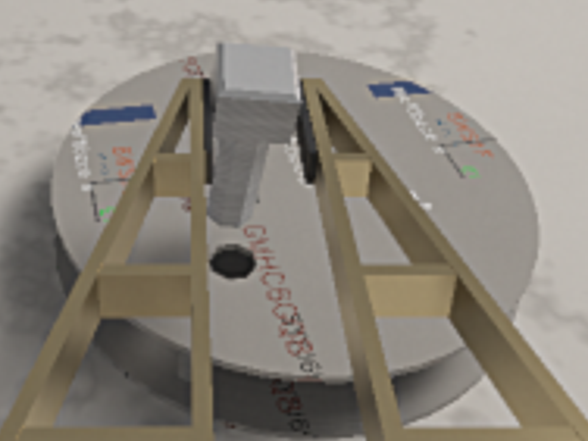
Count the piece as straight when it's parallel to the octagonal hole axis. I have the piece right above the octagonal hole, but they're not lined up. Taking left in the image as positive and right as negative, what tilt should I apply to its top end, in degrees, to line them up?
5°
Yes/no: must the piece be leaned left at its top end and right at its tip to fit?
yes
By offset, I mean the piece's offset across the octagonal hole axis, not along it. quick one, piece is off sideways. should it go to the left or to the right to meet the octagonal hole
to the right
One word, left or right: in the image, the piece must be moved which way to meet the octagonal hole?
right
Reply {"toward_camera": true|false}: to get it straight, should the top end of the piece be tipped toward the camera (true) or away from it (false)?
{"toward_camera": false}
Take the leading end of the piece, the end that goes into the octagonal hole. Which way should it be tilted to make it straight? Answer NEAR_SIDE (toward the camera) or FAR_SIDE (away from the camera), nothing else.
NEAR_SIDE
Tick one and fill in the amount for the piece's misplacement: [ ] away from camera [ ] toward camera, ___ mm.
Away from camera, 4.0 mm
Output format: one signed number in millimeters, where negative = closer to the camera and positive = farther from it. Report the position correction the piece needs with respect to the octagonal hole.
-4.0
